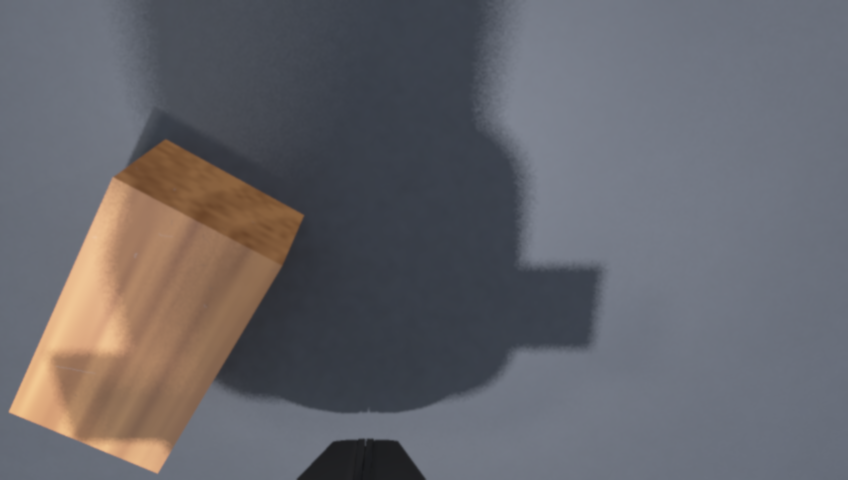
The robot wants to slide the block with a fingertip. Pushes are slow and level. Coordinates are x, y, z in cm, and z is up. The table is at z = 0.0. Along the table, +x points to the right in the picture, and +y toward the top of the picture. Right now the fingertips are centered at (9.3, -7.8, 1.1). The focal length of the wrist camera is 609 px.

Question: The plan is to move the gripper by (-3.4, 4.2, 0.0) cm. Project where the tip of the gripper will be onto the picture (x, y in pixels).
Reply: (163, 265)

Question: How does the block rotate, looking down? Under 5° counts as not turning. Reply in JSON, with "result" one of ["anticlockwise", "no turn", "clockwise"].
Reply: {"result": "anticlockwise"}
